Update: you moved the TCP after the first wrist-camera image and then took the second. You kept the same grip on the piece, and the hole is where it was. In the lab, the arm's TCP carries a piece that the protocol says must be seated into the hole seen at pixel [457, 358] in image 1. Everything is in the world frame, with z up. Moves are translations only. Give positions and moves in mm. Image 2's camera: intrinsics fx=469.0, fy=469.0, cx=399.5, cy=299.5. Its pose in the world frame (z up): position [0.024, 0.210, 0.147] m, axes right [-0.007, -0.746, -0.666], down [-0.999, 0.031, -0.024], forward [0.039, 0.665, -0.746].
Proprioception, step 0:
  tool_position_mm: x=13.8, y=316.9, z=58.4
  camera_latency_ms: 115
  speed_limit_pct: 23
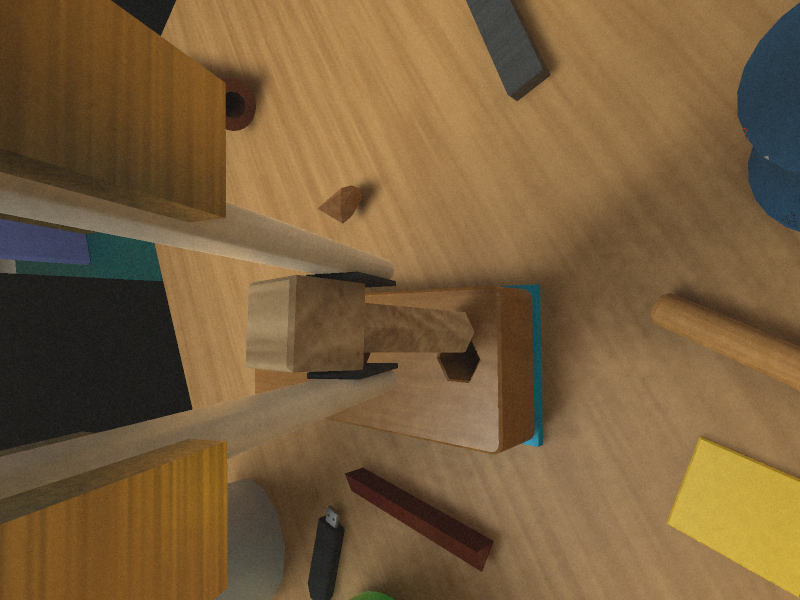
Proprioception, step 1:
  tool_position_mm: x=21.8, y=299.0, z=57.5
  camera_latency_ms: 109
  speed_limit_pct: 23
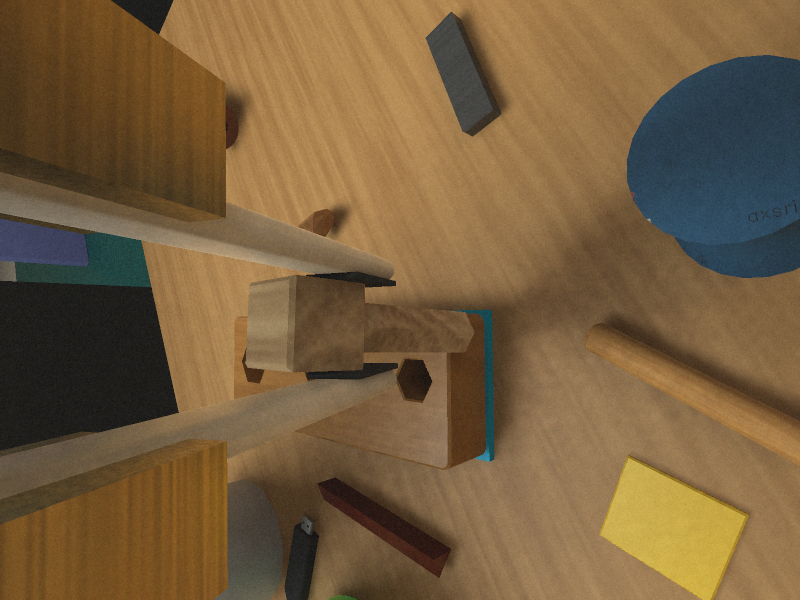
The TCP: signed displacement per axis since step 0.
x=8.0, y=-17.9, z=-0.9

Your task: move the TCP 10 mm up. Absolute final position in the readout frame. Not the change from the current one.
x=21.8, y=299.0, z=67.5
